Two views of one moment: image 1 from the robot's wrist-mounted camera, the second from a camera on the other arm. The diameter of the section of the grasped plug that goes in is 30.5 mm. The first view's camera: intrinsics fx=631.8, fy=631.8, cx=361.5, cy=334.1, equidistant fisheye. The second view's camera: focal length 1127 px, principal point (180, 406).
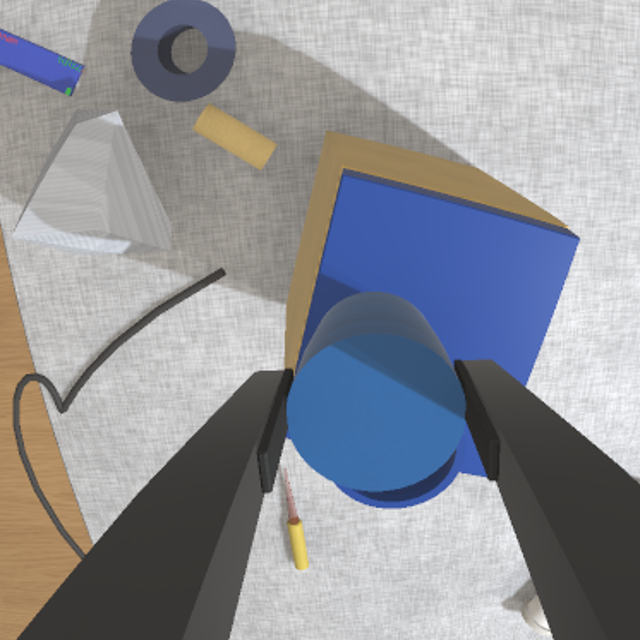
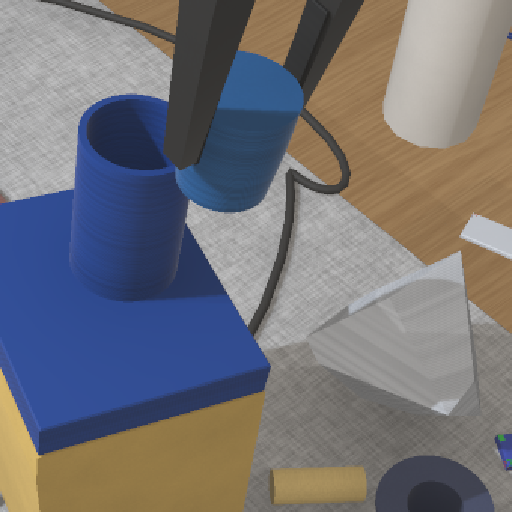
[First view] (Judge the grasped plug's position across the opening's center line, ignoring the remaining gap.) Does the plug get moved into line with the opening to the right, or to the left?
right
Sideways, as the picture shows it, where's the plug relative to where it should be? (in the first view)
Too far left
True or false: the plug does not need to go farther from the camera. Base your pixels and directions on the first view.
False
